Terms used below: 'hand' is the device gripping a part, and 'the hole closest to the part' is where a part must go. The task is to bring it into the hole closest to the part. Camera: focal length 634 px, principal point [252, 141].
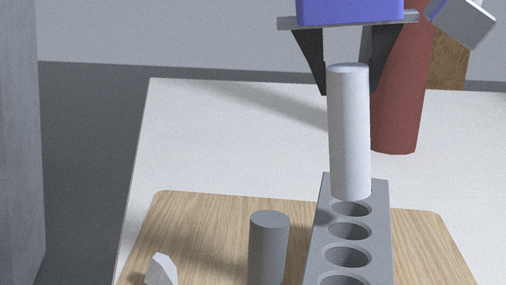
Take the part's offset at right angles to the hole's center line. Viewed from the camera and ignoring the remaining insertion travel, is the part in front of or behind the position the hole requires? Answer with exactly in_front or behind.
behind
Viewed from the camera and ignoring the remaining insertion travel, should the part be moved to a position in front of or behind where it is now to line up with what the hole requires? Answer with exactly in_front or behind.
in_front
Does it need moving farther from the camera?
No.
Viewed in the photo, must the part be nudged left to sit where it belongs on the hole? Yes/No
No
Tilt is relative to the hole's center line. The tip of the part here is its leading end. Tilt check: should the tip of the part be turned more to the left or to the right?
left
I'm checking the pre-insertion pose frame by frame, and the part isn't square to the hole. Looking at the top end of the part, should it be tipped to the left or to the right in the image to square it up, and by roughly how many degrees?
To the right, about 8.5°
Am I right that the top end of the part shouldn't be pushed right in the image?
No
